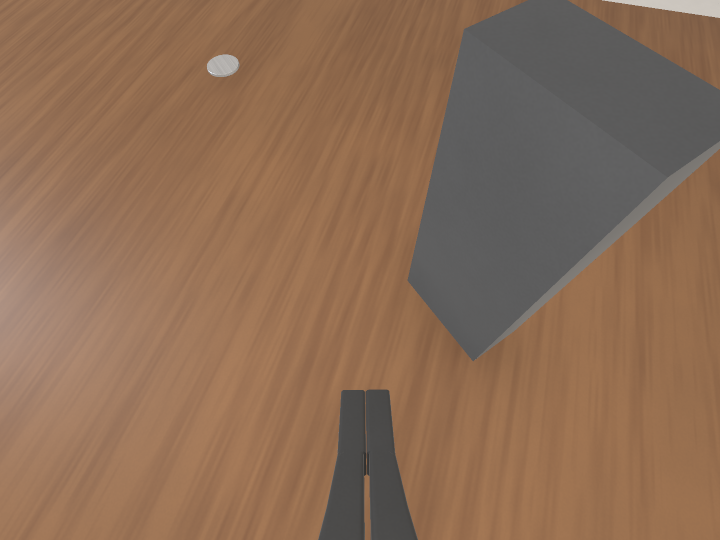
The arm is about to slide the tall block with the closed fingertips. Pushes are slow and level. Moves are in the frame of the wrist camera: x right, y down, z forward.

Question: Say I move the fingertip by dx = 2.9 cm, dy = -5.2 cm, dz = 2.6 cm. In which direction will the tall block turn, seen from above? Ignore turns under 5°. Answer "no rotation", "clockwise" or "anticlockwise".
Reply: clockwise

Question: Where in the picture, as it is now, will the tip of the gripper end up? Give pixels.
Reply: (429, 266)

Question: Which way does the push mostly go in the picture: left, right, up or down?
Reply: up

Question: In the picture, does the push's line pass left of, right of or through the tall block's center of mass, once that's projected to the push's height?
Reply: Left of it

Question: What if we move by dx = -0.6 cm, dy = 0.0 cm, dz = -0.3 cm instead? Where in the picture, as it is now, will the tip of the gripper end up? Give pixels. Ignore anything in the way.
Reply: (348, 403)

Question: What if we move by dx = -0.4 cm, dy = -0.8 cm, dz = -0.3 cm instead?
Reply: (355, 381)

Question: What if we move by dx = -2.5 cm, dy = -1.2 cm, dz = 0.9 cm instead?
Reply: (302, 362)

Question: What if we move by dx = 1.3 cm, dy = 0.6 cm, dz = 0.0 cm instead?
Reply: (398, 416)
